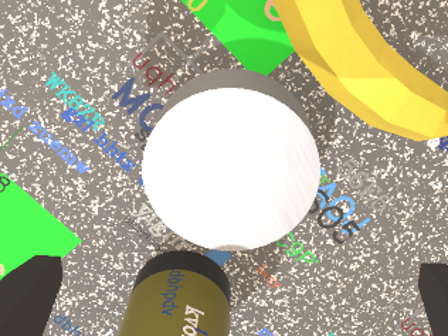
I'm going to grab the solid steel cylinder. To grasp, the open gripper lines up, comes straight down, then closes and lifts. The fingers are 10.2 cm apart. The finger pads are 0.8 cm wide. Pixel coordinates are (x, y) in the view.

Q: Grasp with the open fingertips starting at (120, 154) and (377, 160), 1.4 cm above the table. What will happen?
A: It's held firmly, and lifts cleanly.
